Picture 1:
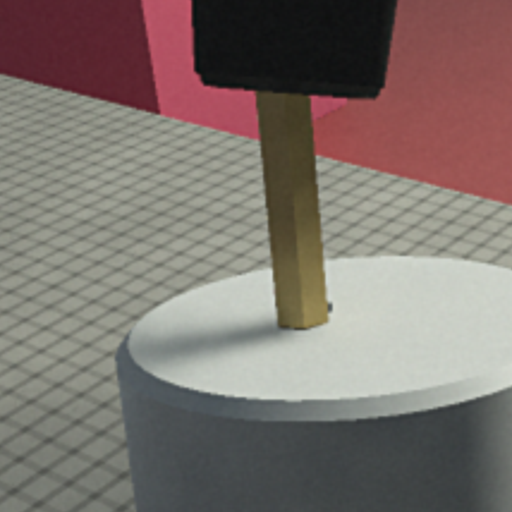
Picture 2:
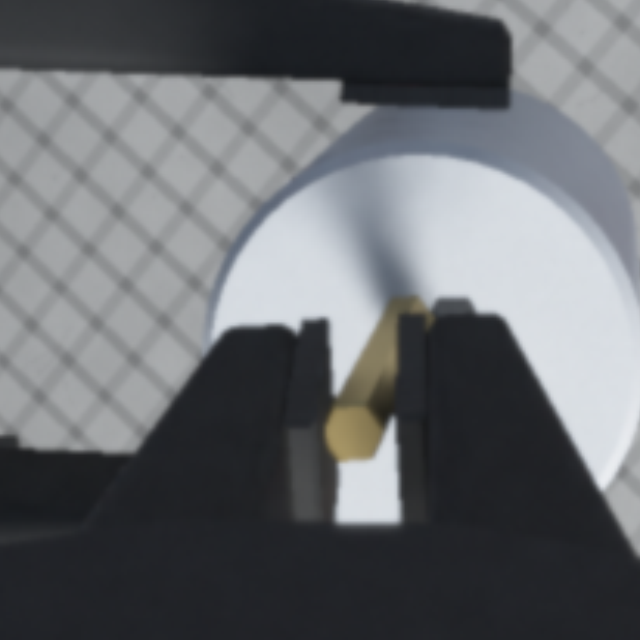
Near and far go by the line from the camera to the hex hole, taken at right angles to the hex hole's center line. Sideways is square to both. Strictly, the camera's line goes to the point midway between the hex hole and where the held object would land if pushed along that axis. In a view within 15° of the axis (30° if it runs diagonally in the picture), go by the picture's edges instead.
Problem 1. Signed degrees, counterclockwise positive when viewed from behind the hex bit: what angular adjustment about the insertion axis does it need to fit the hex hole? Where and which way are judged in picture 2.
-5

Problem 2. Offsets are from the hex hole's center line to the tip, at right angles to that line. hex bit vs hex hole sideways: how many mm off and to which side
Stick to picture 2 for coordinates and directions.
4.3 mm, left
